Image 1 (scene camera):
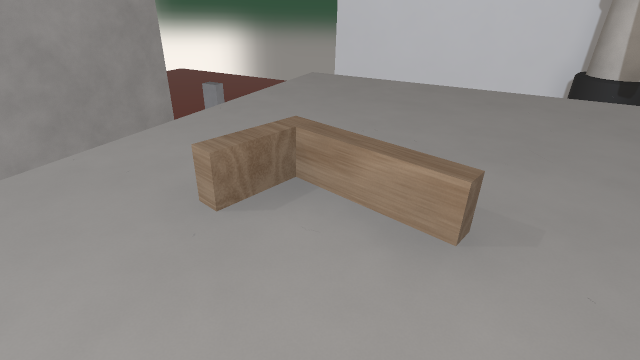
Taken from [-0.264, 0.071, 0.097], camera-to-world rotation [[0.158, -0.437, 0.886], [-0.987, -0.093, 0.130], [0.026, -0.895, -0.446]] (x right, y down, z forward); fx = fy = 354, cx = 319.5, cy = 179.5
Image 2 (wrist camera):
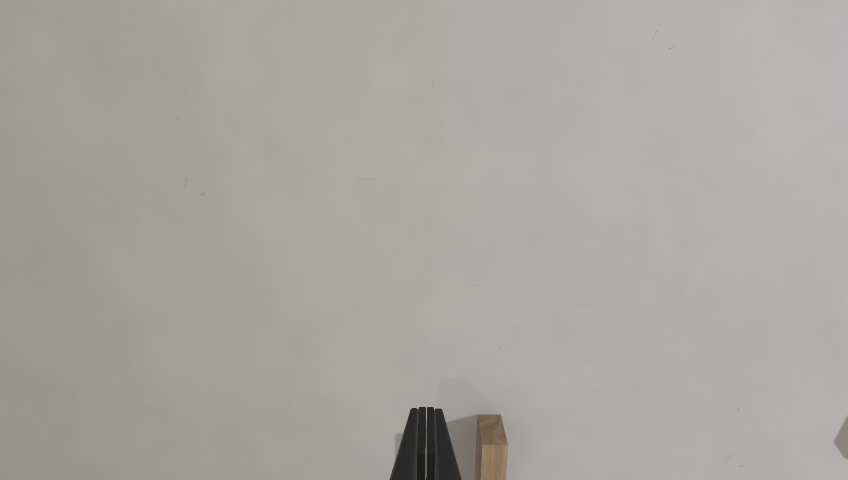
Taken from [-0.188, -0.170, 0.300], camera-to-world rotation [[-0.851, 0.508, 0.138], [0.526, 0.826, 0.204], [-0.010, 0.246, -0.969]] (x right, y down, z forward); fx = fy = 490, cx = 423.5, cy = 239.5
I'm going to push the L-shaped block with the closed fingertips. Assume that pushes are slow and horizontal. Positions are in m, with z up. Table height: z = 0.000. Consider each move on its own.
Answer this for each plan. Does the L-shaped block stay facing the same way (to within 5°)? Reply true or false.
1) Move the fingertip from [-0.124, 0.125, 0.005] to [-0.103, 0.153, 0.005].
false
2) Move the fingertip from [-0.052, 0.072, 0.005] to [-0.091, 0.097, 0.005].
true
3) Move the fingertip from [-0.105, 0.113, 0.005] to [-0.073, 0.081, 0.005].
true
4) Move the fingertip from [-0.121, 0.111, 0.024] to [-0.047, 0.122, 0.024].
false
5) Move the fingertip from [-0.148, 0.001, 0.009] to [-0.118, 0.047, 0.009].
true
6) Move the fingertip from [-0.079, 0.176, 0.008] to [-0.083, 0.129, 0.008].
true
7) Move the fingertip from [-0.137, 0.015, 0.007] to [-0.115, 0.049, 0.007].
true
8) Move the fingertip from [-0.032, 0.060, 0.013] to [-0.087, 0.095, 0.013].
true
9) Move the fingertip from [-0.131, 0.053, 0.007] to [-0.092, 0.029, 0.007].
false
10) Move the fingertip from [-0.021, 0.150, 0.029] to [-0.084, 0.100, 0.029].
true
